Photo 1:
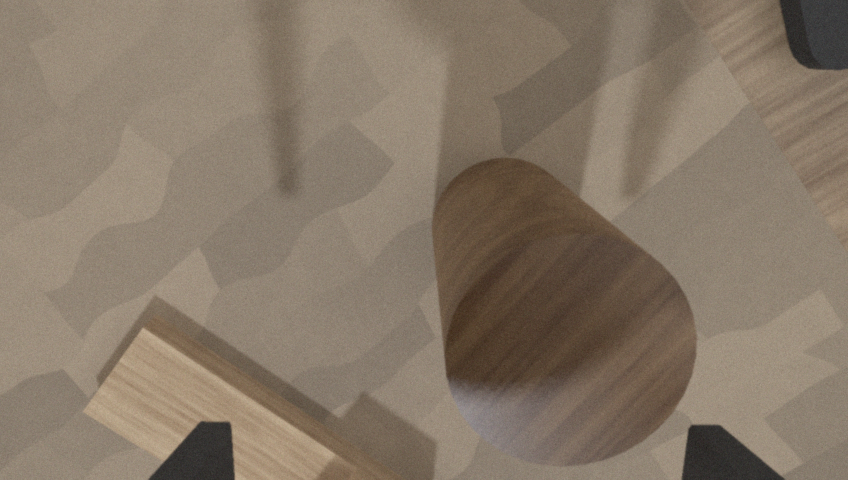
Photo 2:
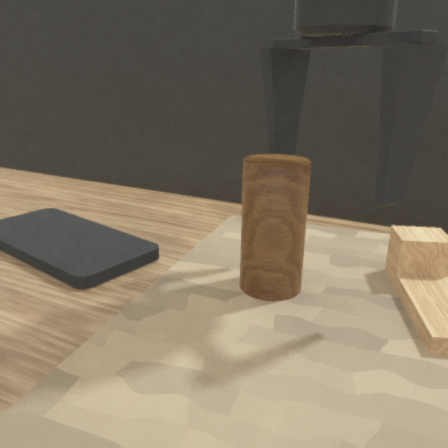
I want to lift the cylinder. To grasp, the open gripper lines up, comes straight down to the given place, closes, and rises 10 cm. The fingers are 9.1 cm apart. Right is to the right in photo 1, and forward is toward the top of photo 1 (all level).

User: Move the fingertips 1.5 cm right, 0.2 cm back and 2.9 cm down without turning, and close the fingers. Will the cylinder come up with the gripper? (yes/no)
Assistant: no
